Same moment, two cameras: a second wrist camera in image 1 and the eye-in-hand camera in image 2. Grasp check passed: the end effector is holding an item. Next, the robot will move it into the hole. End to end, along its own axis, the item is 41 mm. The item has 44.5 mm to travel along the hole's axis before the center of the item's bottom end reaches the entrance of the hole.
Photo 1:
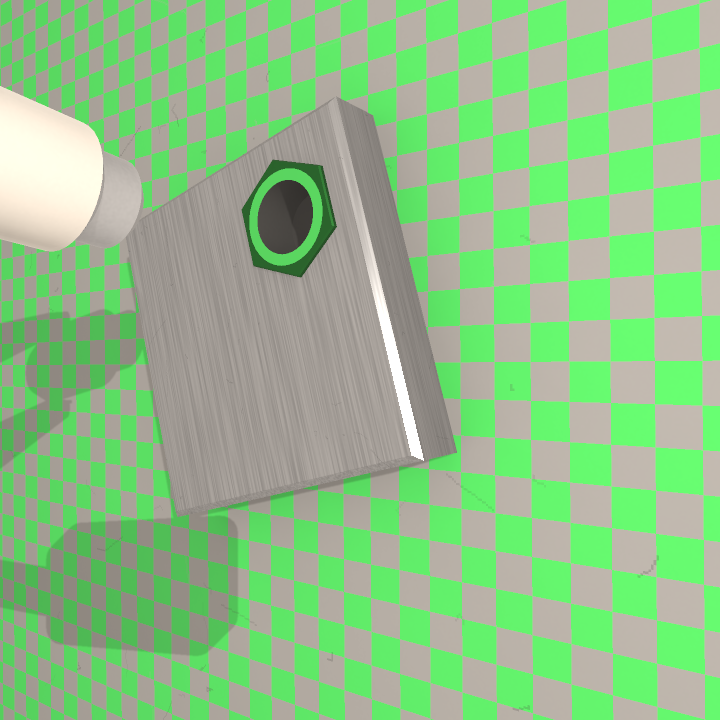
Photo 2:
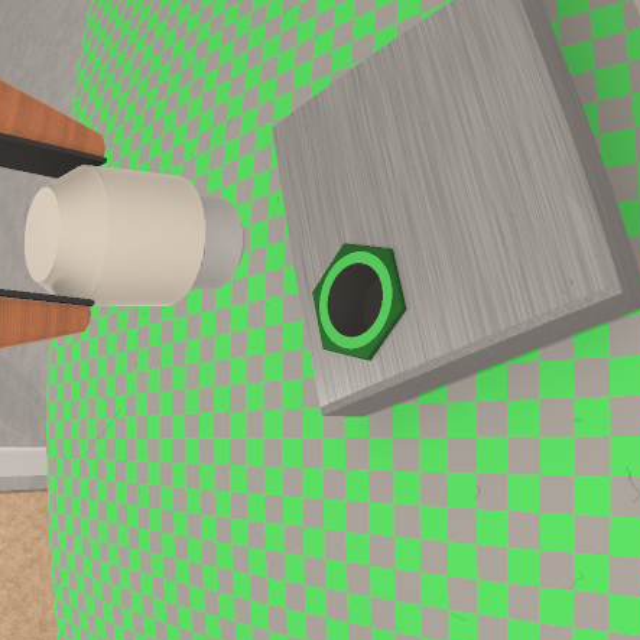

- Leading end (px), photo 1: (123, 207)
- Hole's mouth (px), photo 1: (284, 217)
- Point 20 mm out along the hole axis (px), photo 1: (227, 202)
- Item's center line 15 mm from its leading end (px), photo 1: (56, 184)
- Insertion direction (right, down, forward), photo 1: [0.58, 0.00, 0.82]
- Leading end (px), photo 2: (225, 244)
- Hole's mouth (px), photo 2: (354, 299)
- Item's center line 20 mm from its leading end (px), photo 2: (141, 239)
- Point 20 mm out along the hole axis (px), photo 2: (295, 288)
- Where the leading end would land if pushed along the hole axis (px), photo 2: (369, 277)
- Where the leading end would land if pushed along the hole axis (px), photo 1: (270, 238)

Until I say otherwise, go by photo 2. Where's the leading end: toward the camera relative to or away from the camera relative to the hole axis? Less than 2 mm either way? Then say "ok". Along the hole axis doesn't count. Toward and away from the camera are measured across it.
Toward

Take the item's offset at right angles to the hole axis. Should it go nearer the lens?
No

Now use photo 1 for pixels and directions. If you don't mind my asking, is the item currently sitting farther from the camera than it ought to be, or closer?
farther

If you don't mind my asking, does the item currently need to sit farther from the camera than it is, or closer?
closer

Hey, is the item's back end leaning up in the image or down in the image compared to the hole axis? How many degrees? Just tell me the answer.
6° up
